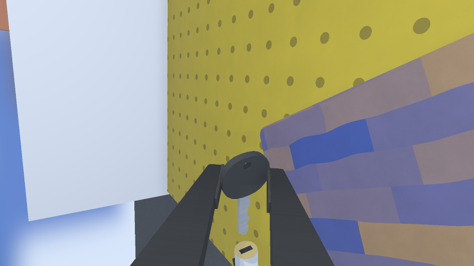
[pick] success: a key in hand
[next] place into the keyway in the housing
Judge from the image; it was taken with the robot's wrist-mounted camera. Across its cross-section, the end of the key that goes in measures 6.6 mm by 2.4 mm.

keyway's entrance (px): [245, 249]
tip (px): [243, 232]
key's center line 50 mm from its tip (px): [245, 159]
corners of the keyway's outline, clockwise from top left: [238, 250], [250, 245], [253, 249], [241, 254]
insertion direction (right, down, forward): [0.04, 0.93, 0.36]
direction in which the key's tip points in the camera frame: [-0.01, 0.83, 0.55]
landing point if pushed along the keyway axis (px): [244, 247]
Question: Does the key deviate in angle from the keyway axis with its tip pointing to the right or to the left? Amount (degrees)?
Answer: left, 2°
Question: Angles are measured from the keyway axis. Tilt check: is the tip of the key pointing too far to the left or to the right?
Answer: left
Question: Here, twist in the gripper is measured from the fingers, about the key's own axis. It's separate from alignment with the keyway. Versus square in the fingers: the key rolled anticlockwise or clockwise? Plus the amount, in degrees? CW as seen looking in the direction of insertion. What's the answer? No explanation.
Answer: anticlockwise, 31°
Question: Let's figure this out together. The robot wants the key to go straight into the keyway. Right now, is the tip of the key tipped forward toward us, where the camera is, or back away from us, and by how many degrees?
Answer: Back away from us, 12 degrees.
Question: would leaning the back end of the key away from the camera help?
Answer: yes
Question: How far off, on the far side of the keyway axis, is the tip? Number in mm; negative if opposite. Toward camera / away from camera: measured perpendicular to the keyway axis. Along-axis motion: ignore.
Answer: 1.5
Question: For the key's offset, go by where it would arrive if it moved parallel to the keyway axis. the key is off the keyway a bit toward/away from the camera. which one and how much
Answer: away, 1.5 mm
